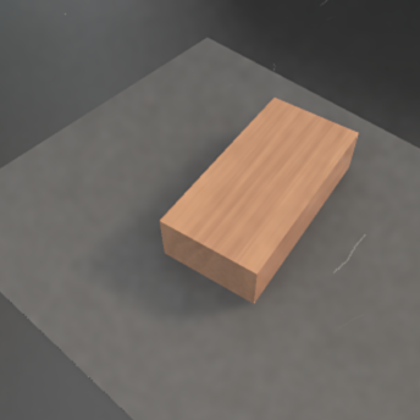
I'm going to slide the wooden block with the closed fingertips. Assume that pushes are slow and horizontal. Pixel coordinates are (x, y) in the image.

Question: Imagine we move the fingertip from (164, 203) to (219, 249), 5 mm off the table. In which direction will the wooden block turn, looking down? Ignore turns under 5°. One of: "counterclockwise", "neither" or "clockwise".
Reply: counterclockwise
